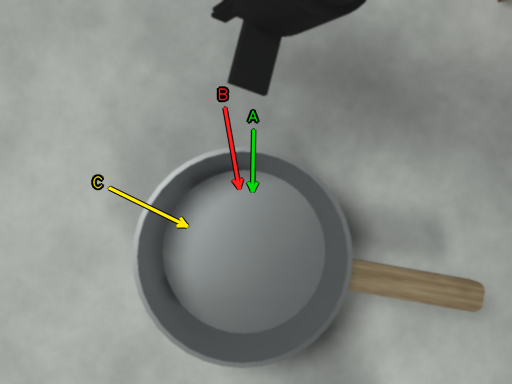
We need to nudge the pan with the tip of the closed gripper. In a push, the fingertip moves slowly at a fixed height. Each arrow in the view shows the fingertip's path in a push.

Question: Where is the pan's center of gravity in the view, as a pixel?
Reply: (250, 253)
